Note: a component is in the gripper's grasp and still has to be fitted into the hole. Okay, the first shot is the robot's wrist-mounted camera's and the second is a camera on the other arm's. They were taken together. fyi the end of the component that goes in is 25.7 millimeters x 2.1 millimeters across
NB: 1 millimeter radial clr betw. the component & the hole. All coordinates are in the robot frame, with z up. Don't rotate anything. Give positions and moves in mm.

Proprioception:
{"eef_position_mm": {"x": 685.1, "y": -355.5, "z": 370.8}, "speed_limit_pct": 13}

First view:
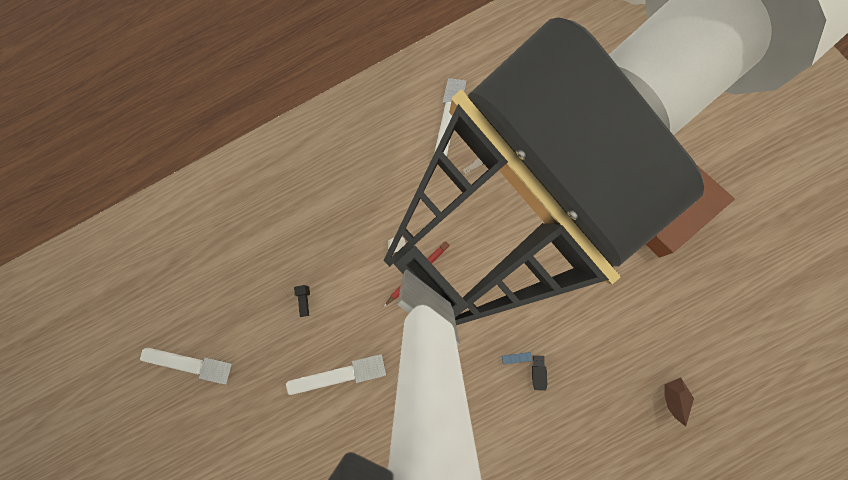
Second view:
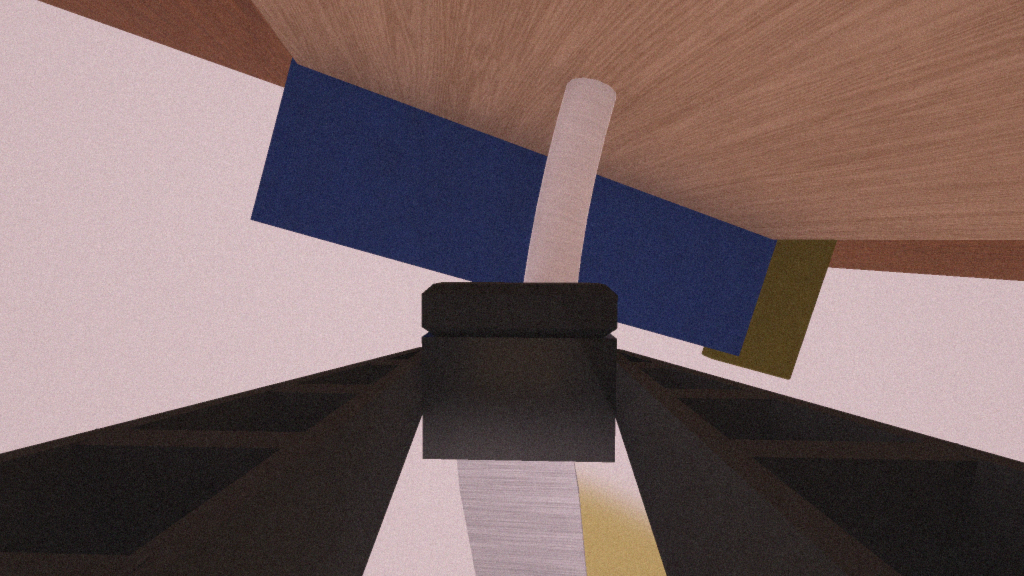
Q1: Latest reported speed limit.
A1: 13%
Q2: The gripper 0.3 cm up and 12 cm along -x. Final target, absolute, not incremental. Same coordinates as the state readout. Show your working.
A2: Now at {"x": 685.1, "y": -355.5, "z": 370.8}
Move by {"x": -120.0, "y": 0.0, "z": 3.0}
x: 685.1 - 120.0 = 565.1
y: -355.5 + 0.0 = -355.5
z: 370.8 + 3.0 = 373.8
Answer: {"x": 565.1, "y": -355.5, "z": 373.8}
